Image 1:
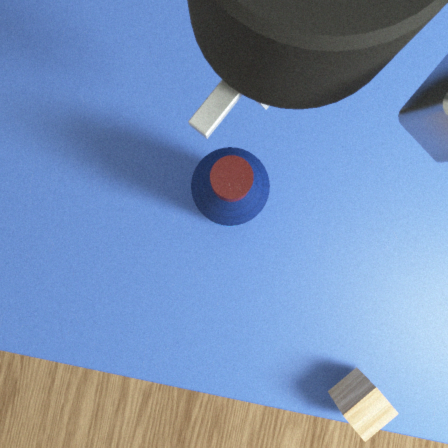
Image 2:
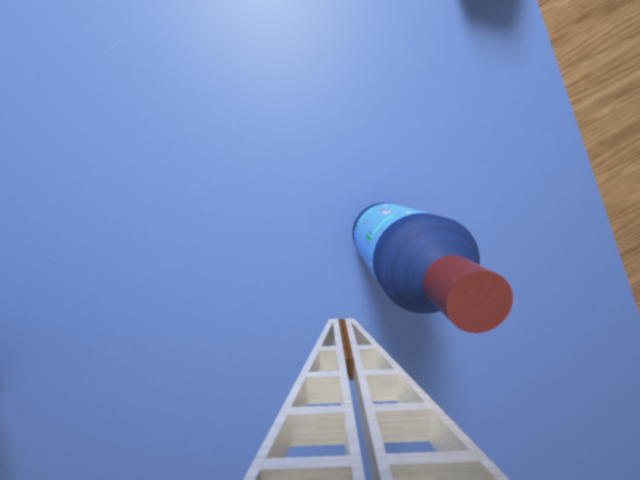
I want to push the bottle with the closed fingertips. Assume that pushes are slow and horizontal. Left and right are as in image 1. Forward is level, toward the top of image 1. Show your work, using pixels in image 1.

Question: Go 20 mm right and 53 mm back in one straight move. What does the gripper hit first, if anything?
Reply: Path of the gripper's tip: [265, 98] to [295, 177]
Height above the table: 159 mm to 159 mm
Nothing is in the way.
Answer: Nothing
